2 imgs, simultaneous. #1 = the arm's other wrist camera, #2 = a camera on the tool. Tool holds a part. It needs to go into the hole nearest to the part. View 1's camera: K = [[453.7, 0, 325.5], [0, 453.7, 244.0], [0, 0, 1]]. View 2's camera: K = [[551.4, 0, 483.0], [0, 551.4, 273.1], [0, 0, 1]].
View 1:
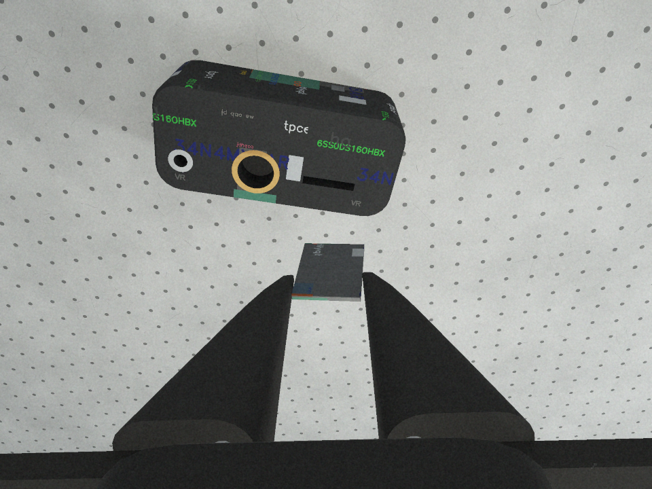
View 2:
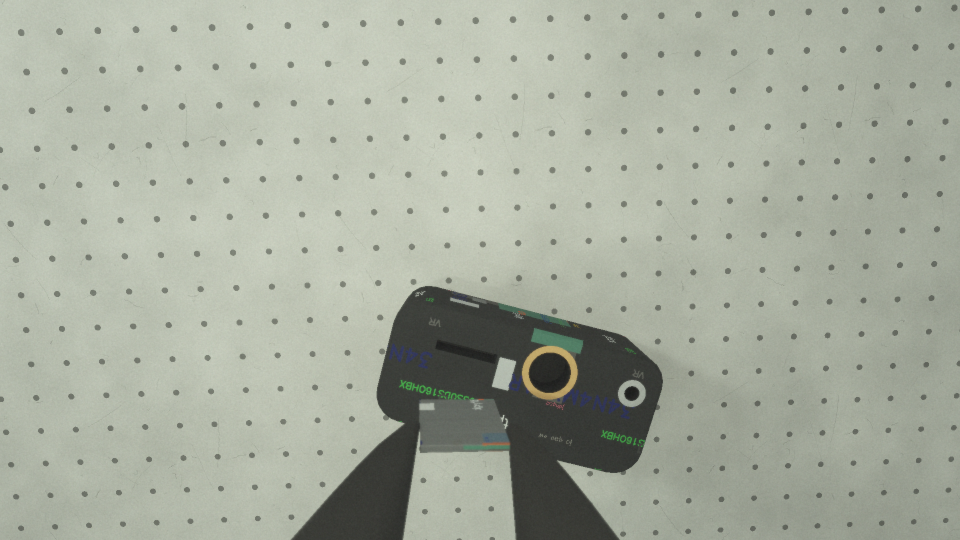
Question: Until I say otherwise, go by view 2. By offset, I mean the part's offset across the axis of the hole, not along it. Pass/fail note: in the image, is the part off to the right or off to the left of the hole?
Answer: Off to the left
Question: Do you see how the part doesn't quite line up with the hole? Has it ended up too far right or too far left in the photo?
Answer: It's ended up too far left.
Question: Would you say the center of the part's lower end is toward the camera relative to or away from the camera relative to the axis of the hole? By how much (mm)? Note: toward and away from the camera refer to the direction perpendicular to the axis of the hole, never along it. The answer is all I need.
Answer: 1.3 mm away
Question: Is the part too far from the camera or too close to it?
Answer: Too far from the camera, by 1.3 mm.
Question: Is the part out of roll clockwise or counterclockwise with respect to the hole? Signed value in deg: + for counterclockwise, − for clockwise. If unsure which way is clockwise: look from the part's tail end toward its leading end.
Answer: 12.7
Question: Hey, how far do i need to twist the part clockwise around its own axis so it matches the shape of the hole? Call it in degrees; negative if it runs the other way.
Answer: 12.7
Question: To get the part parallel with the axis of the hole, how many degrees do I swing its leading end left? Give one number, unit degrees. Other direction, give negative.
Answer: -5.8
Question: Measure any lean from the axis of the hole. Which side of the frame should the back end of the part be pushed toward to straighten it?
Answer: Left
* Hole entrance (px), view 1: [328, 183]
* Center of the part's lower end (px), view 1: [334, 245]
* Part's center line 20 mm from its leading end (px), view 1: [329, 276]
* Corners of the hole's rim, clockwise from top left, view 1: [303, 175], [354, 183], [353, 191], [302, 183]
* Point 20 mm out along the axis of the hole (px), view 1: [328, 203]
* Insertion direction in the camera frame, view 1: [0.01, -0.59, 0.81]
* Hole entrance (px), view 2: [466, 351]
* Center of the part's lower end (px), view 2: [456, 402]
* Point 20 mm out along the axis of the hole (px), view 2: [465, 366]
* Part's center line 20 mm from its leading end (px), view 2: [461, 429]
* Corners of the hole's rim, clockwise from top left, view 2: [437, 339], [497, 354], [495, 364], [435, 348]
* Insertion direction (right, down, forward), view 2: [-0.02, -0.13, 0.99]
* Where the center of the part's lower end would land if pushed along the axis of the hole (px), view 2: [460, 354]
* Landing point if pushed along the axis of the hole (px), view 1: [333, 181]
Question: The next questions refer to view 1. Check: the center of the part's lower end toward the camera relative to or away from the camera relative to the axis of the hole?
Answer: Toward
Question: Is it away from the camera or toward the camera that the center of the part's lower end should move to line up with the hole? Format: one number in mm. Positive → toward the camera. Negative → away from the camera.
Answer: -1.4
